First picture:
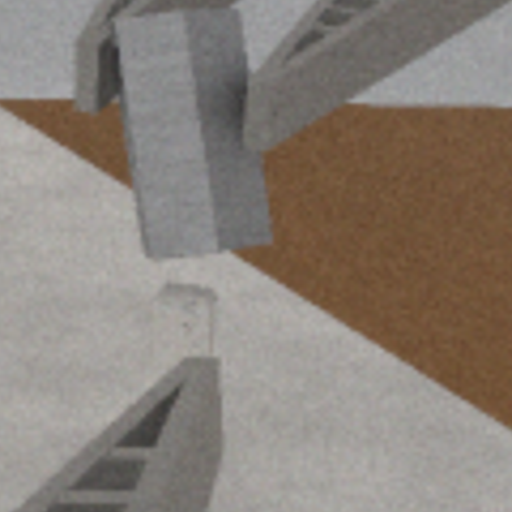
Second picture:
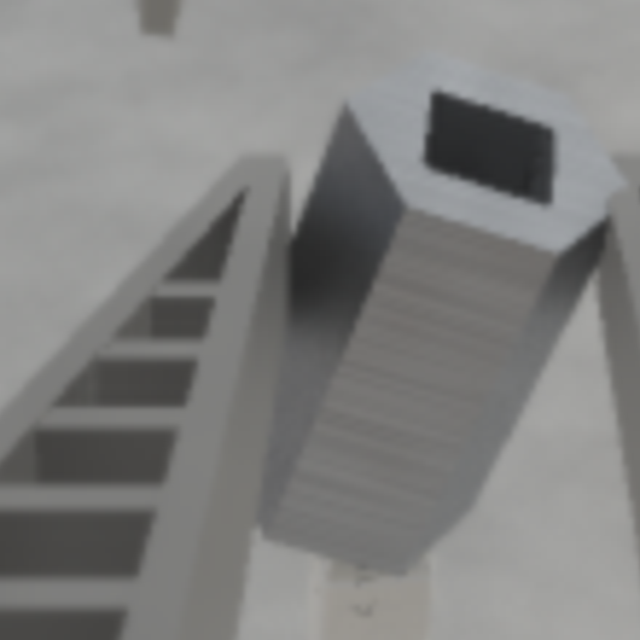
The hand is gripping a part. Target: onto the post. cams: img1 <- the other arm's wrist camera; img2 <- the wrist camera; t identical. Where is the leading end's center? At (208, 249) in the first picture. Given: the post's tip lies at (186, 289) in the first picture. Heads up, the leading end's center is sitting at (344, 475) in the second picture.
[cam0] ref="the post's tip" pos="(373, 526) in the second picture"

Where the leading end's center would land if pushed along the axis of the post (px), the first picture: (205, 289)

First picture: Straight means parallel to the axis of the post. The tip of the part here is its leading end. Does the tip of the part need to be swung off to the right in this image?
No.

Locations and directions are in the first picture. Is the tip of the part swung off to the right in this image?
Yes.

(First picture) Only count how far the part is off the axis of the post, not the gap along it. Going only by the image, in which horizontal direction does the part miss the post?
Rightward

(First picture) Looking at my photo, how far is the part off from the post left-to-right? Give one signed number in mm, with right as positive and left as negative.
+3 mm
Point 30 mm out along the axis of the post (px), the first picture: (199, 103)
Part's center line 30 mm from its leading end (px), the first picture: (179, 59)
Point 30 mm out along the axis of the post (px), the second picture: (388, 232)
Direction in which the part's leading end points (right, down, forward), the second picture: [-0.33, 0.73, 0.60]

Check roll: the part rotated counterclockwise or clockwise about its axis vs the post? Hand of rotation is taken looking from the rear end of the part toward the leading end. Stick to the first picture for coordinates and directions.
Clockwise
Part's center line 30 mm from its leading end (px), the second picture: (462, 211)
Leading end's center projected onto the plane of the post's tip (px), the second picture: (341, 536)

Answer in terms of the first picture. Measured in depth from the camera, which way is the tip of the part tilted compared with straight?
Toward the camera

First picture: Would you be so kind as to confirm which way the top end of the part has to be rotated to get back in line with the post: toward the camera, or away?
Toward
